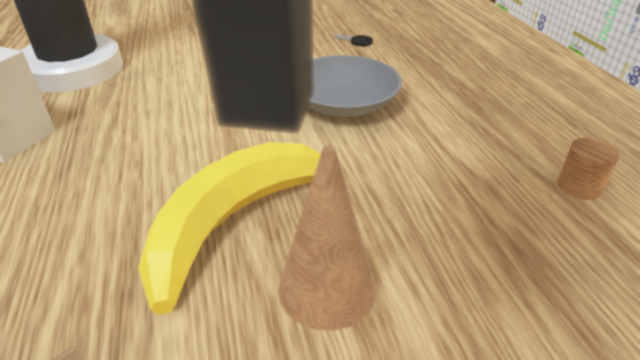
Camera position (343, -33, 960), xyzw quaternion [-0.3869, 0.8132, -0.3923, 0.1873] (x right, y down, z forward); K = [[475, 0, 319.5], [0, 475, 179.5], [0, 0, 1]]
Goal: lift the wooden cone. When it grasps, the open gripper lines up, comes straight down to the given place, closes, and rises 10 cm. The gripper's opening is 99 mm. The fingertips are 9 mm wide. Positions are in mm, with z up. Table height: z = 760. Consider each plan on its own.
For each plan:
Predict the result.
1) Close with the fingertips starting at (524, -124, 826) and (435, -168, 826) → The fingers miss it, and close on air.
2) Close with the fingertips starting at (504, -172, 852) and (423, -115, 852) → The fingers miss it, and close on air.
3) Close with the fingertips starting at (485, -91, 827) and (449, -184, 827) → It's held firmly, and lifts cleanly.
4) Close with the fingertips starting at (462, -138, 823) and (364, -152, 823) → A finger hits the wooden cone on the way in.
